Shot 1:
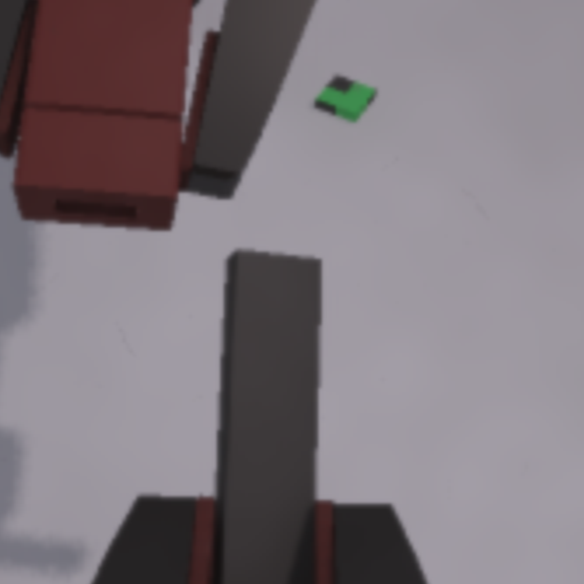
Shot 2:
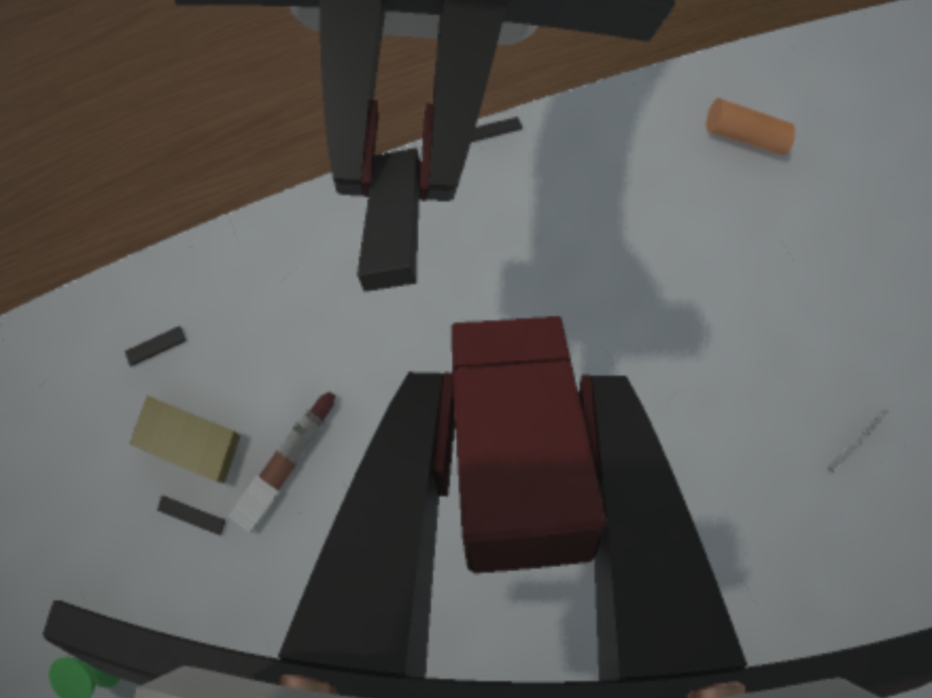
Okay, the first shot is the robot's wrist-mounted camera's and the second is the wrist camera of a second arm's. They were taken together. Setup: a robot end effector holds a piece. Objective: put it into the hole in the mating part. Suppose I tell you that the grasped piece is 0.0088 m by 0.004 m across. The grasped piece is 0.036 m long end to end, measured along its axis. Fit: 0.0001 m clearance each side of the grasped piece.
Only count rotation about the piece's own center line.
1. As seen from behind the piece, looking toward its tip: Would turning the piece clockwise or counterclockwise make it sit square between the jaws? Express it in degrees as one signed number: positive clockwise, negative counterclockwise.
-16

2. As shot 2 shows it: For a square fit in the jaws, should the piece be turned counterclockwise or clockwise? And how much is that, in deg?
16 degrees clockwise

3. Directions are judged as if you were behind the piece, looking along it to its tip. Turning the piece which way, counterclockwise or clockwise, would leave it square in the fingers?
Counterclockwise
